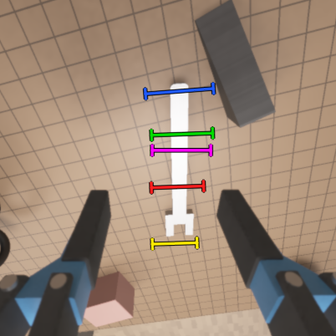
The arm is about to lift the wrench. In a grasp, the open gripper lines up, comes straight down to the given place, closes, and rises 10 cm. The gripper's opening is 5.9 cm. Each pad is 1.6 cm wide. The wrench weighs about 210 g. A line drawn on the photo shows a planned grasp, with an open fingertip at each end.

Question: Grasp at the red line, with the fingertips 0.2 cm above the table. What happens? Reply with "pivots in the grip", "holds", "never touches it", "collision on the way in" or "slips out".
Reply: holds
